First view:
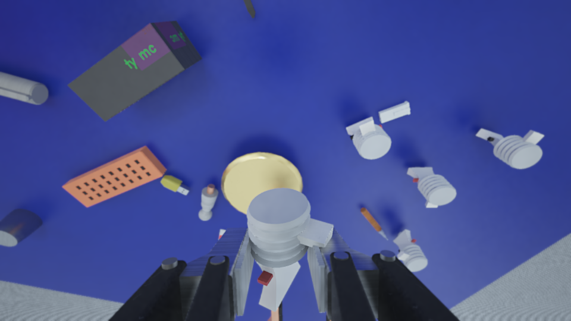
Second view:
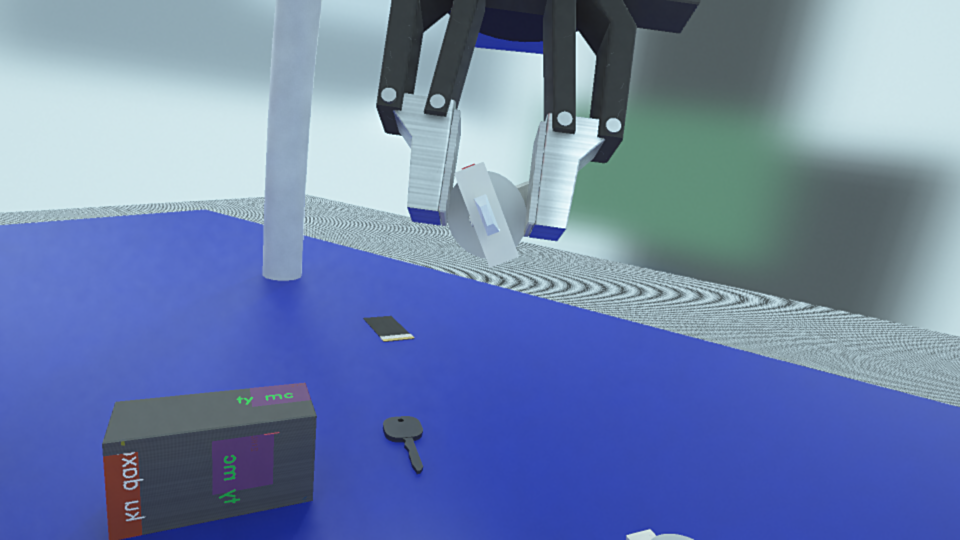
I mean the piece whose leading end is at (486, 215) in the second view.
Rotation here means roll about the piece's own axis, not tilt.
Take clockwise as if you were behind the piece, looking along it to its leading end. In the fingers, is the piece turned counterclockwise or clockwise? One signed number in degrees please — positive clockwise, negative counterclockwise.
28.5
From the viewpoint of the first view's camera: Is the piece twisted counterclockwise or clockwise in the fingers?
Clockwise
